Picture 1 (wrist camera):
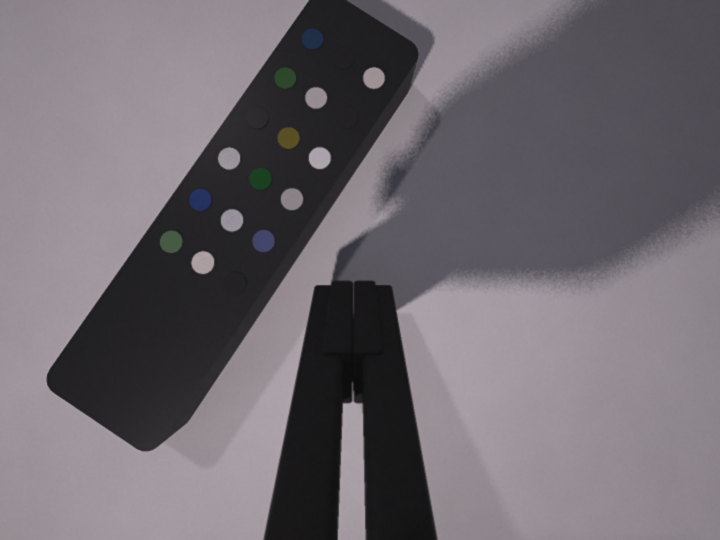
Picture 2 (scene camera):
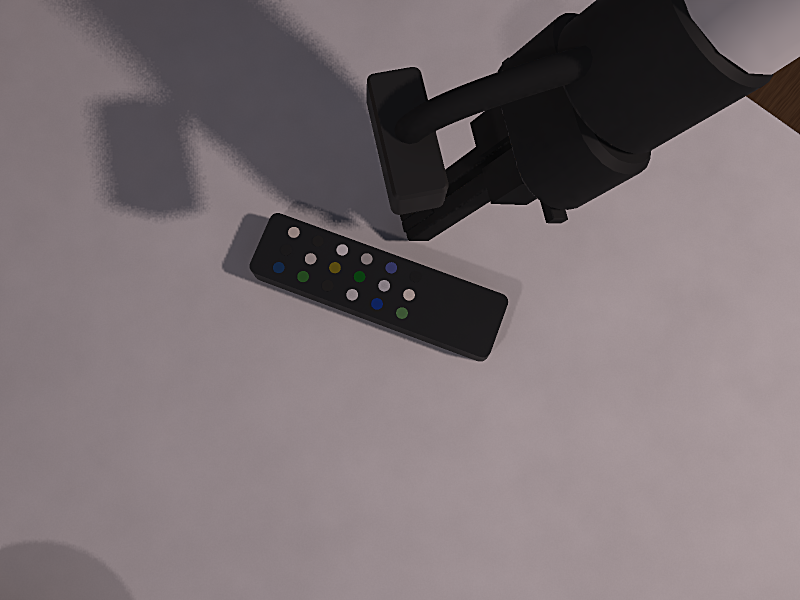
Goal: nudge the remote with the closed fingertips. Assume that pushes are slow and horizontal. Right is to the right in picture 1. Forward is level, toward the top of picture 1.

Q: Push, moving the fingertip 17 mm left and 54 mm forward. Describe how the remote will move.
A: It slides, and turns counterclockwise by about 20° (seen from above).
